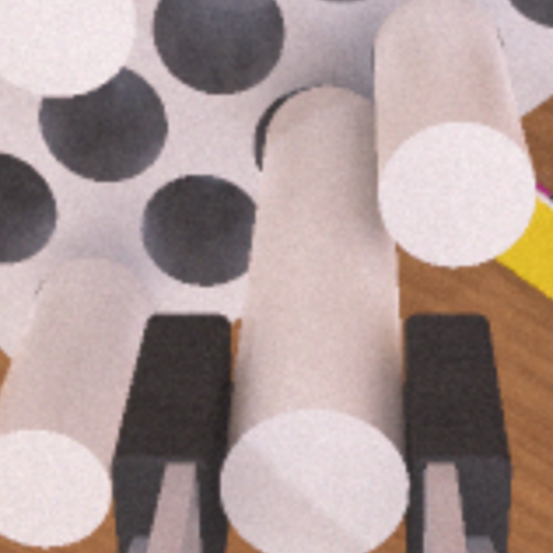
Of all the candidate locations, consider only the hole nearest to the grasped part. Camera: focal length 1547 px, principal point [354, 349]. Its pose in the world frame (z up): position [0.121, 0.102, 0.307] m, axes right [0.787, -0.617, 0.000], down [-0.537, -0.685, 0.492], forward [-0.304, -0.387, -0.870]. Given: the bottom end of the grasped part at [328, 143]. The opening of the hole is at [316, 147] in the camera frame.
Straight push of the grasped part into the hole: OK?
No. Shift the grasped part 2 mm to the left and 1 mm away from the viewer. Then push it straight in.
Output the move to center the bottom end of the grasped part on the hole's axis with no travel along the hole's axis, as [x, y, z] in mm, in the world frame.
[-2.3, 0.3, 0.0]
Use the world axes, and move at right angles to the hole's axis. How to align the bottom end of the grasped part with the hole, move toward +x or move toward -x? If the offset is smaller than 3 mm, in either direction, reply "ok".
ok
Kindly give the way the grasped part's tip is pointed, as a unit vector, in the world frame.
[0.00, 0.00, -1.00]
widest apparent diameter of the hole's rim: 127 px
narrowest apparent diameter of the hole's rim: 118 px
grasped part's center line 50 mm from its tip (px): [323, 275]
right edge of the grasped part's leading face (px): [384, 146]
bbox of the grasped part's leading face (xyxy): [272, 90, 384, 195]
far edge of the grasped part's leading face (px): [325, 194]
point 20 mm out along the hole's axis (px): [314, 194]
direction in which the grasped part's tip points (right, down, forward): [0.00, -0.49, 0.87]
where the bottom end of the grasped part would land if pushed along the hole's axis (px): [328, 140]
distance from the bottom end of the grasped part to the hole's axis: 2 mm
